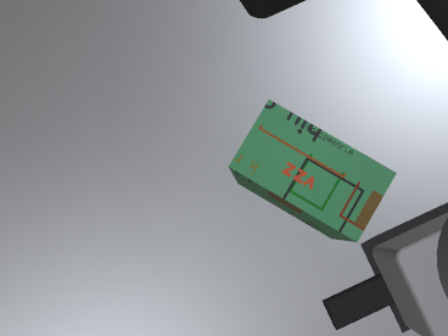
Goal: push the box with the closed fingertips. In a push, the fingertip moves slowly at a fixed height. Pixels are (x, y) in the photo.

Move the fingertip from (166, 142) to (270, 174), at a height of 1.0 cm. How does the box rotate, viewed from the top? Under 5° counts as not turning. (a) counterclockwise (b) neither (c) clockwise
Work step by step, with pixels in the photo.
In the photo, it goes mostly right.
The center of mass is at (304, 179). Projected to the push's height, it's at (300, 184).
The push's line passes through the center of mass.
Pushing right, through the center of mass, slides it with almost no turn.
Answer: b
